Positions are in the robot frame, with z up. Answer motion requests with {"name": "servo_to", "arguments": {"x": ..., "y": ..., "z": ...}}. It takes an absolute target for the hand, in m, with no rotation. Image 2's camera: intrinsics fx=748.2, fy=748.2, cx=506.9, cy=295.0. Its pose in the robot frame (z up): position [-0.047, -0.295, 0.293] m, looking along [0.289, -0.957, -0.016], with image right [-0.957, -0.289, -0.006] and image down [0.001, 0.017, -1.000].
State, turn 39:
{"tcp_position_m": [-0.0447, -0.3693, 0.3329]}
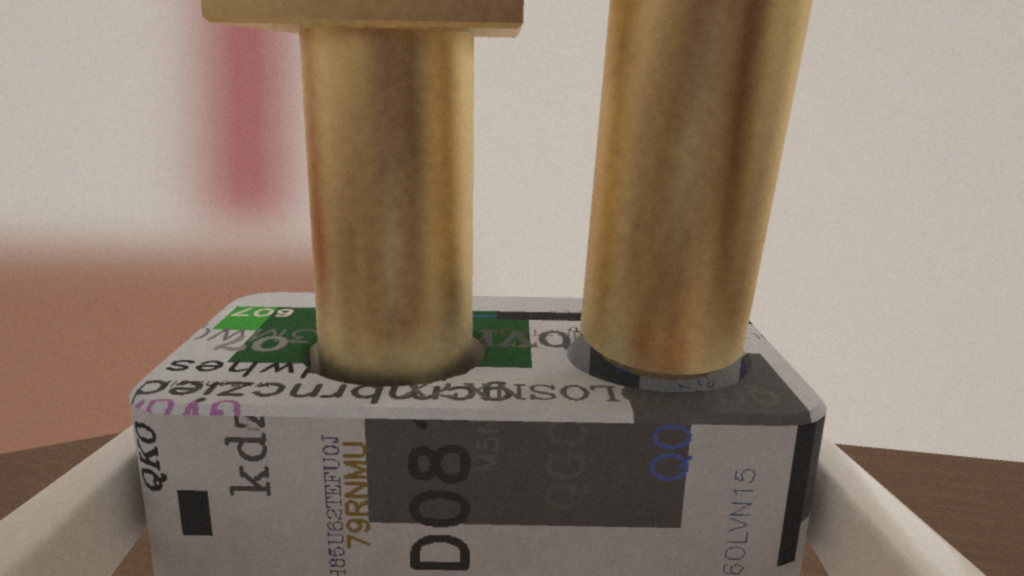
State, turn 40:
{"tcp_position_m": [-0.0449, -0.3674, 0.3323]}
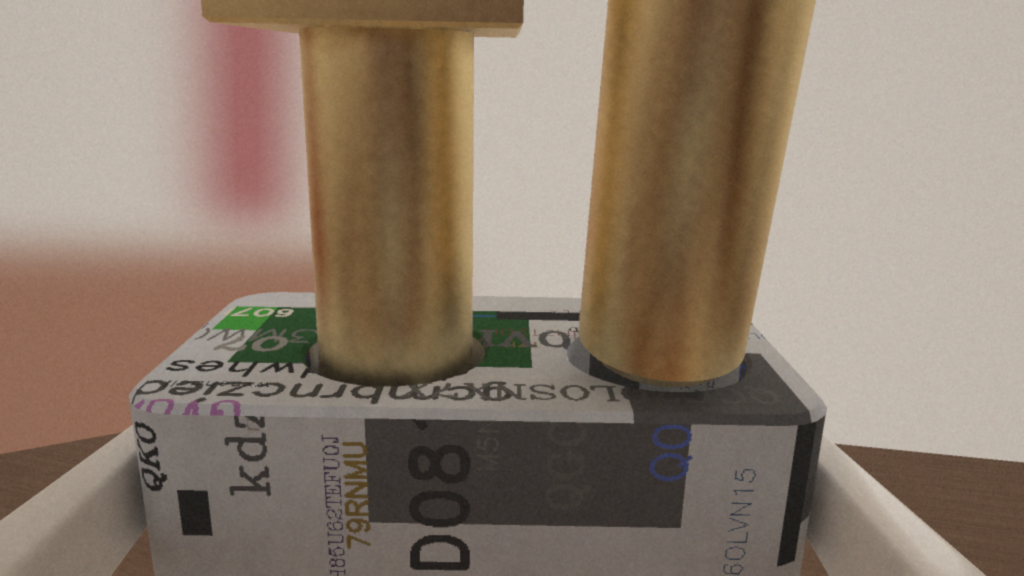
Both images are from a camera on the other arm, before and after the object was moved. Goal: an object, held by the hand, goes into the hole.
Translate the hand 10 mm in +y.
{"name": "servo_to", "arguments": {"x": -0.0449, "y": -0.3574, "z": 0.3323}}

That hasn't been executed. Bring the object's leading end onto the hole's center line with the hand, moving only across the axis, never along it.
{"name": "servo_to", "arguments": {"x": -0.0442, "y": -0.3733, "z": 0.3340}}

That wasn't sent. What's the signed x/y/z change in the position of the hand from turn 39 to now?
[-0.0002, 0.0019, -0.0006]
